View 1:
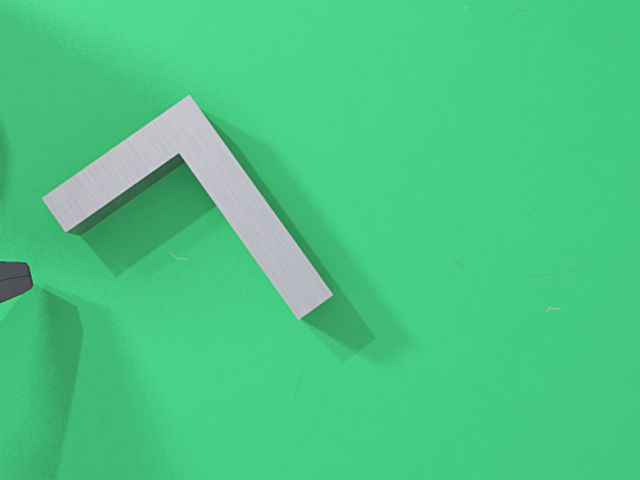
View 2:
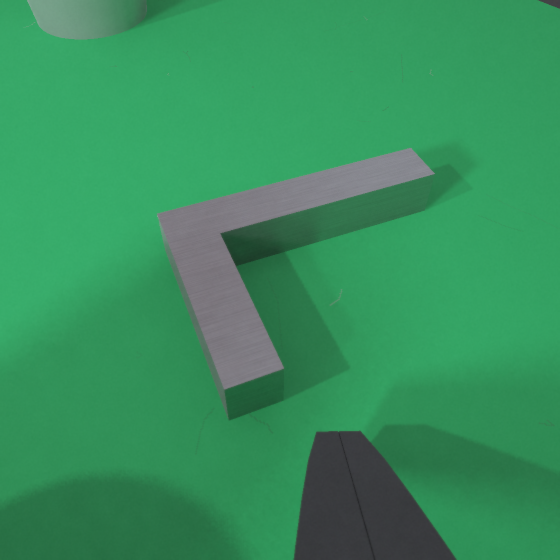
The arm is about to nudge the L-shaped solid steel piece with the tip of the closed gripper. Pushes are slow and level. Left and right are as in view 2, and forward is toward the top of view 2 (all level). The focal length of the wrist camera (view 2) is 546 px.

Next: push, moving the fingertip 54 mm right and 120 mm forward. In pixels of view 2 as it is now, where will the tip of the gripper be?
(454, 160)

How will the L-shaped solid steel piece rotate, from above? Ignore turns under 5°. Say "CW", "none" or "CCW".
none

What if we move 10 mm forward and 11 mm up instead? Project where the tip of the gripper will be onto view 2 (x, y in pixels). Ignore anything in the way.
(338, 396)

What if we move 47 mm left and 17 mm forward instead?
(161, 393)

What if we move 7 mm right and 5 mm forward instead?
(361, 438)
